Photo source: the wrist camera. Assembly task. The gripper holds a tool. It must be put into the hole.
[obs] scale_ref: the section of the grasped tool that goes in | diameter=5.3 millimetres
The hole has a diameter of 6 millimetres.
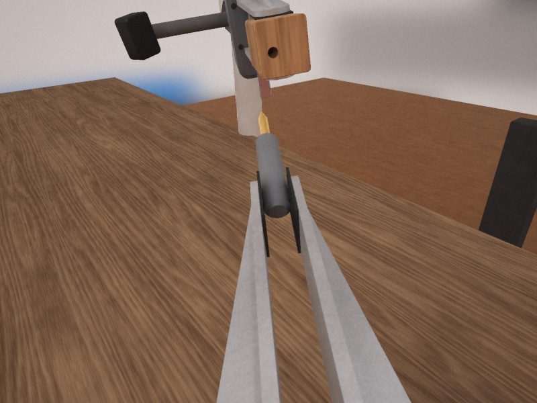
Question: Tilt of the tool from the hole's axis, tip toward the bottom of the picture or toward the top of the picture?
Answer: up

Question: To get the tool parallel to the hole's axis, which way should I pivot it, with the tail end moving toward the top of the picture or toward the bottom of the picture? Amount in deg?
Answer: up, 17°

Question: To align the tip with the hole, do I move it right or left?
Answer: right

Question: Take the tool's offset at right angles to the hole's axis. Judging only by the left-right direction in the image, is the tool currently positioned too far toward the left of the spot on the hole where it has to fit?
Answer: Yes

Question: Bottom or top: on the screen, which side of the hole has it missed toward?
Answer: bottom

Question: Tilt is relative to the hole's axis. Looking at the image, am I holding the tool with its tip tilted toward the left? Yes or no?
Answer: No

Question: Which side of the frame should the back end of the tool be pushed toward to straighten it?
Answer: Right
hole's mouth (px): (273, 52)
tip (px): (261, 112)
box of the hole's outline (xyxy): [267, 46, 278, 58]
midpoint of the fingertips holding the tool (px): (274, 190)
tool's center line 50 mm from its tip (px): (270, 164)
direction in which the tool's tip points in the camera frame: [-0.09, -0.71, 0.70]

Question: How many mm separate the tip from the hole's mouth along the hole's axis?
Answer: Can't tell exactly from nearly end-on: probably 0 to 22 mm. A look from the side would settle it.
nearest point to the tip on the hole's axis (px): (274, 53)
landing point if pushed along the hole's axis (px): (260, 110)
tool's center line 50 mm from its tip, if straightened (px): (274, 137)
